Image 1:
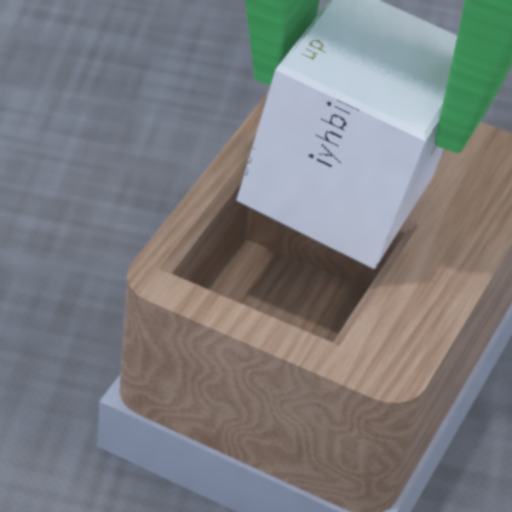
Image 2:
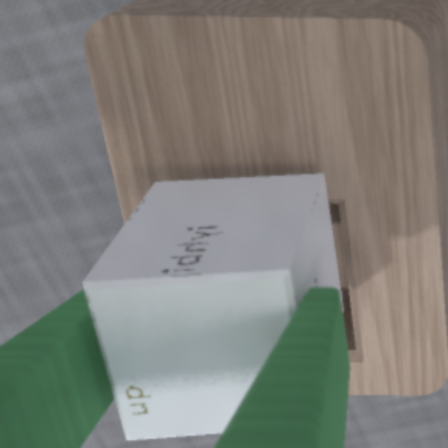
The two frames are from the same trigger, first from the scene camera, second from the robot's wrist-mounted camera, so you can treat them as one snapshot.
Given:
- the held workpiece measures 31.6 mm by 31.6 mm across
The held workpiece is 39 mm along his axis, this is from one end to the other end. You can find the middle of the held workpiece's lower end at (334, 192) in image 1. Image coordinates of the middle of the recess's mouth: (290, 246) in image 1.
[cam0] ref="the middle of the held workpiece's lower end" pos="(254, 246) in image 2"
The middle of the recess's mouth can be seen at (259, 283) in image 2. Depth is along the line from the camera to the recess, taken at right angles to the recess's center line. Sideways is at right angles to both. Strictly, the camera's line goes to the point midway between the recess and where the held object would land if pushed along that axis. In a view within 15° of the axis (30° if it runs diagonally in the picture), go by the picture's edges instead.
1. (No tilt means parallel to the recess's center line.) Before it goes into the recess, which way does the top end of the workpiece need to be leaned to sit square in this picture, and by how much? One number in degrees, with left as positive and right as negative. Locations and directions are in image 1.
7°

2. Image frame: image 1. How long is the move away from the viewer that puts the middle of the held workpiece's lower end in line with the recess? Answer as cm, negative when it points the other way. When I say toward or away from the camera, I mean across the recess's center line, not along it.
-1.12

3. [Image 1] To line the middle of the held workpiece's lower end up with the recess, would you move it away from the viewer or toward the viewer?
Toward

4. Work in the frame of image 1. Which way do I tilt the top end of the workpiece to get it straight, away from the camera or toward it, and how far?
Away from the camera, 2 degrees

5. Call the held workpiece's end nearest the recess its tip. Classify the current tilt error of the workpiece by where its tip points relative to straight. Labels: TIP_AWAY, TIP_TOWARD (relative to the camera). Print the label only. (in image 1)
TIP_AWAY

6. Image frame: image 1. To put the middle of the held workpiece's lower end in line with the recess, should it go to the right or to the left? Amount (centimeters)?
0.72 cm left

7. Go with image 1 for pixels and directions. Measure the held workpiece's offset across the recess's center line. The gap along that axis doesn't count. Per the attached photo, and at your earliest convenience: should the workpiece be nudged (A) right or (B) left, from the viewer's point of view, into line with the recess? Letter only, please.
B
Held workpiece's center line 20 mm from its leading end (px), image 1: (358, 124)
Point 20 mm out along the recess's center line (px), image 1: (301, 176)
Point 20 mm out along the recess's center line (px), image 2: (224, 336)
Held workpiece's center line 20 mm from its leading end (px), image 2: (231, 299)
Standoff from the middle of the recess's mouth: 0.69 cm
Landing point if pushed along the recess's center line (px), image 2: (266, 230)
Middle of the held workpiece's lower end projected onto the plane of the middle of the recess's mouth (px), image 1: (330, 215)

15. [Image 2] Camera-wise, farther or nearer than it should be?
Nearer

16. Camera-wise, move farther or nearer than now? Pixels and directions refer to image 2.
Farther
